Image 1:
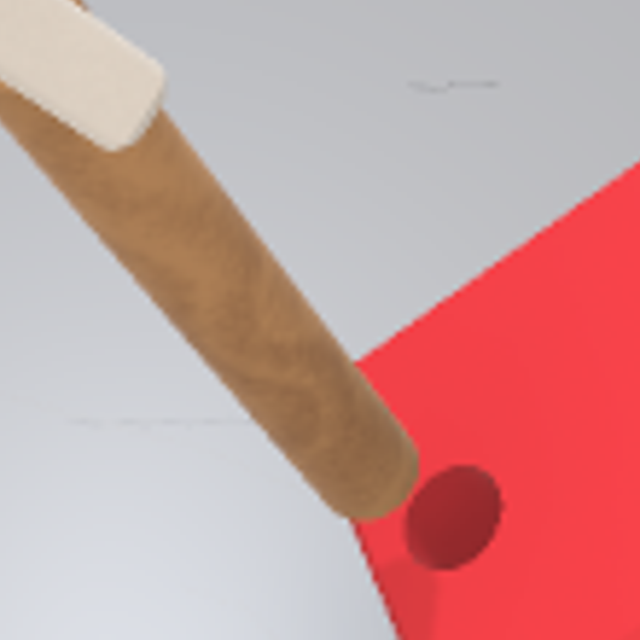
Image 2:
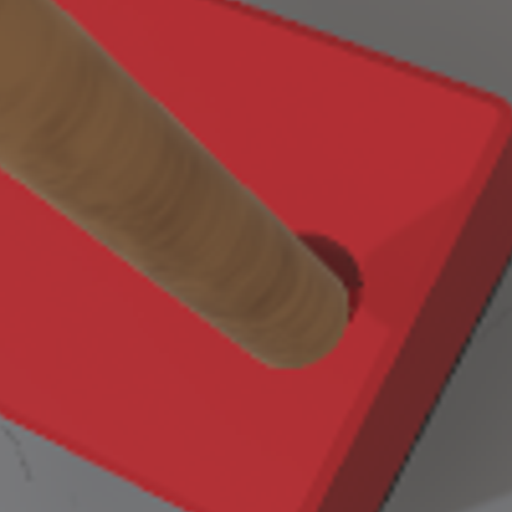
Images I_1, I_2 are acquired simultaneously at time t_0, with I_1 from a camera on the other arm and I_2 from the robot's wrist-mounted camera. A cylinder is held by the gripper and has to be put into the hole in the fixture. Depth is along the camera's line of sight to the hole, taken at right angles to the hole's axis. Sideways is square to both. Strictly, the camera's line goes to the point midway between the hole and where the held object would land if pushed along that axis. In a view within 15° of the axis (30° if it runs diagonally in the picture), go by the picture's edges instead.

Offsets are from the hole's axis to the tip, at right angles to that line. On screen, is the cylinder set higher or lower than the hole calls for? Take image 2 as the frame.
lower
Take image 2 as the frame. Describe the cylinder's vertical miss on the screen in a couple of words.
Too far down
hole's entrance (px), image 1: (452, 517)
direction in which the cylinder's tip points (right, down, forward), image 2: [0.54, 0.22, 0.81]
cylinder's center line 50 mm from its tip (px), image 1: (170, 224)
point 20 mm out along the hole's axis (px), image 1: (349, 442)
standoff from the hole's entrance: 10 mm
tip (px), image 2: (293, 315)
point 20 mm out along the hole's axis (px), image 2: (260, 255)
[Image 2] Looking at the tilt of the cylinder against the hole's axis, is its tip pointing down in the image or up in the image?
down
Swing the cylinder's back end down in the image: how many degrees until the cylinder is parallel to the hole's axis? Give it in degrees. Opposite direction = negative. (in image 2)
9
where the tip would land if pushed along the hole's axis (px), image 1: (420, 509)
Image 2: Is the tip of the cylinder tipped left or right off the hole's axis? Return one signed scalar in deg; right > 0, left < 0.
8
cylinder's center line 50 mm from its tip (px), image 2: (60, 116)
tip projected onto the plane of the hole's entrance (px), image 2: (313, 329)
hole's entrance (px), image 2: (303, 290)
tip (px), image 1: (368, 472)
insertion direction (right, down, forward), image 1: [0.46, 0.35, 0.82]
